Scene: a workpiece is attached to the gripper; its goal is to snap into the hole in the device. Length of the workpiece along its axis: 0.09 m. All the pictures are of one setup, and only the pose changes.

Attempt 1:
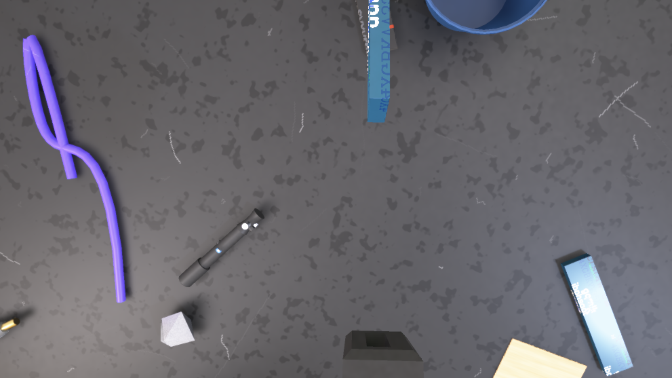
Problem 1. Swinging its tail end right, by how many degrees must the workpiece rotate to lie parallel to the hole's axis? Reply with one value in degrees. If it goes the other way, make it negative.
0
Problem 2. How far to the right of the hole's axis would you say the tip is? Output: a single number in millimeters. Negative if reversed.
0.0
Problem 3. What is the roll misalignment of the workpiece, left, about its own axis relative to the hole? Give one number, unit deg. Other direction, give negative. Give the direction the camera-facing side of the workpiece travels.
0
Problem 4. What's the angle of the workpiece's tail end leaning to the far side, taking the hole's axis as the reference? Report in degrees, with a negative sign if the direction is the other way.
0
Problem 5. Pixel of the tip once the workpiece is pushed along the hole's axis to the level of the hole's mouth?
(376, 339)
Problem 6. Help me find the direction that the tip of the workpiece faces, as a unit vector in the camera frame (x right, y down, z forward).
[-0.02, 0.98, -0.17]

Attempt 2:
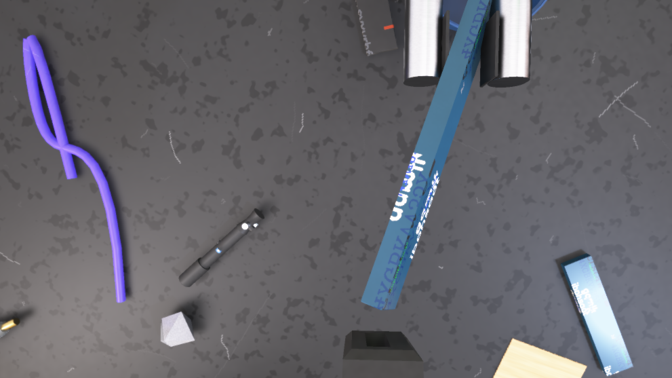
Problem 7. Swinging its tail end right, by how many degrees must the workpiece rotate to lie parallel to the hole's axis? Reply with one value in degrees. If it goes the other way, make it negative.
-19
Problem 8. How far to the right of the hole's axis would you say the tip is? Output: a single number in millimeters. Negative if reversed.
+0.6
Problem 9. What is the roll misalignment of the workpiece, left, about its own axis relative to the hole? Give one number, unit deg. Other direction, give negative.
+16
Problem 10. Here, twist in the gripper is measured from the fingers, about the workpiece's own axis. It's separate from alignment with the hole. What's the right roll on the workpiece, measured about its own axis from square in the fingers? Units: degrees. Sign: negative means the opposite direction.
-16
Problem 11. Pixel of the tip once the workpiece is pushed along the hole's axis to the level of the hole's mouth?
(378, 342)
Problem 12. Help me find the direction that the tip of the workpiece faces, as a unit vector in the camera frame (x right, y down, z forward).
[-0.35, 0.92, -0.15]

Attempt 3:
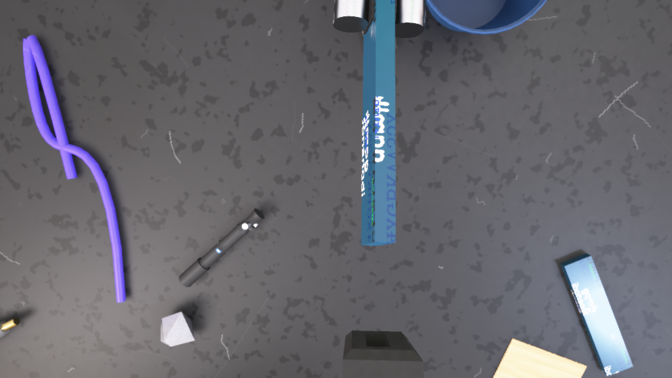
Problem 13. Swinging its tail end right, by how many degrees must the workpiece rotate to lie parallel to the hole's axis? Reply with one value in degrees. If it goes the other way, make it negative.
0
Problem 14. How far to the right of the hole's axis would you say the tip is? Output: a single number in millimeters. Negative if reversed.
0.0
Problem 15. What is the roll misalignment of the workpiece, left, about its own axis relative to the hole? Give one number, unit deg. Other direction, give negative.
-10
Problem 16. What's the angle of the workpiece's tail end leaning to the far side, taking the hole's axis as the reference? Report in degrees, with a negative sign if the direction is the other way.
0
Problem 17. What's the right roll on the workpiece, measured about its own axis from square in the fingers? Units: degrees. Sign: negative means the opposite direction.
0
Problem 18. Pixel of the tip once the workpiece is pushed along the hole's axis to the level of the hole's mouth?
(376, 339)
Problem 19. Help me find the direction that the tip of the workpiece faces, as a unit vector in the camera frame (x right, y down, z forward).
[-0.02, 0.98, -0.17]

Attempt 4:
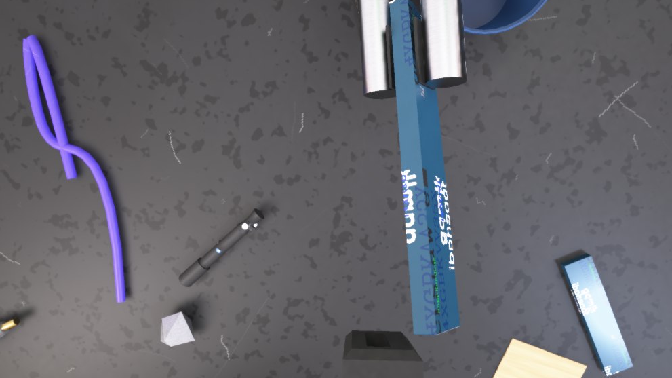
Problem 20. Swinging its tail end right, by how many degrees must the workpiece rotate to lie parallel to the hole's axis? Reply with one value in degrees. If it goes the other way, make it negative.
+4
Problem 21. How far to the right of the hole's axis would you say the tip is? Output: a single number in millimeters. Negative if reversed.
+15.8
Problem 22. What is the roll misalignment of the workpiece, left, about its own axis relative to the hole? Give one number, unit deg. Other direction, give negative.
+30
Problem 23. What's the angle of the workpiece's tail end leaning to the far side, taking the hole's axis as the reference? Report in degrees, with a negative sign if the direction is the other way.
+3
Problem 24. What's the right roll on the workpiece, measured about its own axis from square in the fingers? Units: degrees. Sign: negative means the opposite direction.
0
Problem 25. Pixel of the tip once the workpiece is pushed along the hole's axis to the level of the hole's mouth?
(438, 346)
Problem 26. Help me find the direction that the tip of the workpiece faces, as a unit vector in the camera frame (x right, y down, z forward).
[0.04, 0.97, -0.23]

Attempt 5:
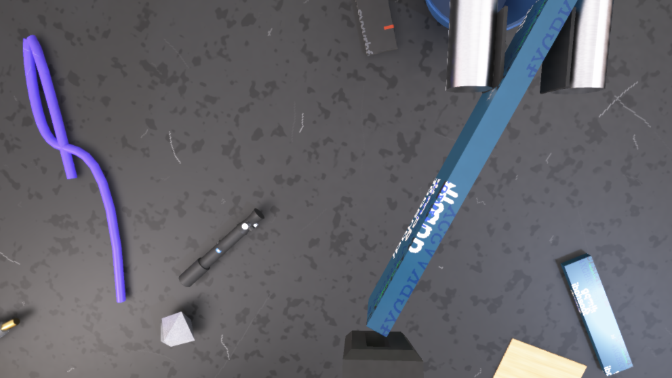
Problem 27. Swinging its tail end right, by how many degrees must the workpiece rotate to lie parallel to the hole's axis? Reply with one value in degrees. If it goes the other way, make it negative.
-28
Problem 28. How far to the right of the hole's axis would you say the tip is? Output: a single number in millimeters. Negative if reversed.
-0.1
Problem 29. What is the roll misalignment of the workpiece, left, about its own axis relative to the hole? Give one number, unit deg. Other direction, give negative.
0
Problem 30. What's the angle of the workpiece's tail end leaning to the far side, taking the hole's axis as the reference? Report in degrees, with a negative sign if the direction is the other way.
-15
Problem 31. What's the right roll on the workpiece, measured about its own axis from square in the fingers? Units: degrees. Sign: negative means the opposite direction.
-4
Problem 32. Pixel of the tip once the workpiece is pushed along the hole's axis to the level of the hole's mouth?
(376, 341)
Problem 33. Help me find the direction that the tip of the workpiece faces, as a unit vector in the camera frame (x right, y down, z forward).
[-0.47, 0.88, 0.11]

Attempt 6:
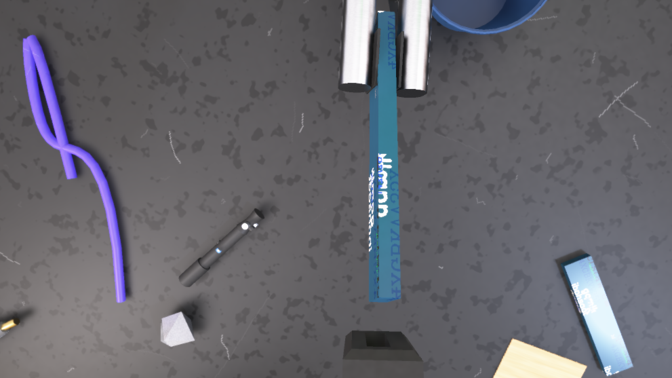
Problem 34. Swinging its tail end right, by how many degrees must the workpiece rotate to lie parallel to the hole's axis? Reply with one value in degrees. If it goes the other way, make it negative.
0
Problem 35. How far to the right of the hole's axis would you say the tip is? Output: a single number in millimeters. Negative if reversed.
+1.8
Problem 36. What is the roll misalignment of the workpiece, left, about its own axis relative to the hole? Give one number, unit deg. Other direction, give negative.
-6
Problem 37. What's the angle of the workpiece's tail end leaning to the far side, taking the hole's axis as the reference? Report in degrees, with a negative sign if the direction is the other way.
+8
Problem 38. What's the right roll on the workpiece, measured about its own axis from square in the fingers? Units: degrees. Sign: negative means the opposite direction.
-6
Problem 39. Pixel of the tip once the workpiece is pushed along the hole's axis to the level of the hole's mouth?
(383, 338)
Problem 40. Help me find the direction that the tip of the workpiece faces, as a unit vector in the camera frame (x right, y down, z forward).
[-0.02, 0.95, -0.31]

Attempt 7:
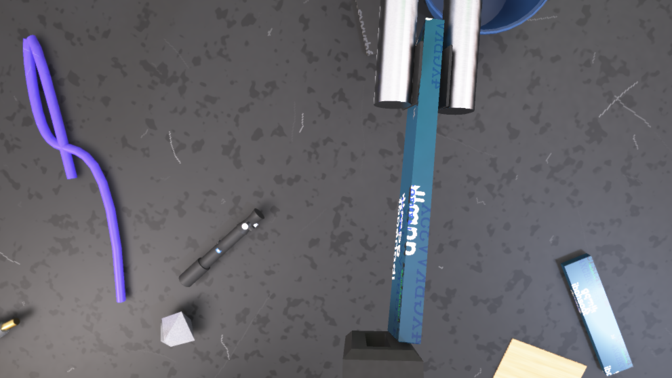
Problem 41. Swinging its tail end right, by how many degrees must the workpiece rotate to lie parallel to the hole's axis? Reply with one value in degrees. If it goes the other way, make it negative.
-5
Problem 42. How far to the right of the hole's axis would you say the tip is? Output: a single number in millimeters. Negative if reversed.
+6.9
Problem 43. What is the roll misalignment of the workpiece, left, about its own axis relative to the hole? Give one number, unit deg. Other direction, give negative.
-3
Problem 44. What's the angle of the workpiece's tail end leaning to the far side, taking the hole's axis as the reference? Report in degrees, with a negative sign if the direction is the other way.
+3
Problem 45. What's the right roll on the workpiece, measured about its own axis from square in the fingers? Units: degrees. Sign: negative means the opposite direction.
-10
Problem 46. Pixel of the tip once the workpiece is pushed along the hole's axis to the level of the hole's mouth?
(402, 340)
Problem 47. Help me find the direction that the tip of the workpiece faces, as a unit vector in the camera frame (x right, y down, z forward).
[-0.12, 0.97, -0.21]

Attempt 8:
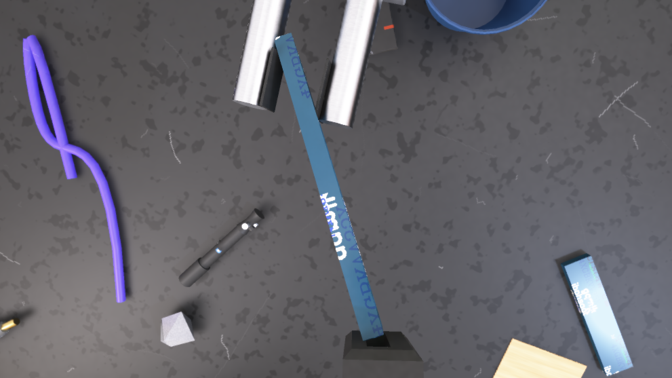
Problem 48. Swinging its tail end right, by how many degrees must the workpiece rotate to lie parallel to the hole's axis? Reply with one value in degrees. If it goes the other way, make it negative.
+18
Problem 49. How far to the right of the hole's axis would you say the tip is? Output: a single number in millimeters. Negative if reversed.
-0.9
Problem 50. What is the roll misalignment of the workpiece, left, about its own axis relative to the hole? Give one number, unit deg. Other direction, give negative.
+2
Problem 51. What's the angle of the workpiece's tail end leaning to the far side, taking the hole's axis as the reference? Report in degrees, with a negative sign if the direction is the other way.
+1
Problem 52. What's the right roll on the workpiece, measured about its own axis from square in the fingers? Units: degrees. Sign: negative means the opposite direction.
-1
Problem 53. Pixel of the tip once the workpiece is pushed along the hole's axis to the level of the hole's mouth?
(373, 337)
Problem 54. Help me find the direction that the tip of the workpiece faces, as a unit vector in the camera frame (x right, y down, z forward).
[0.29, 0.93, -0.21]
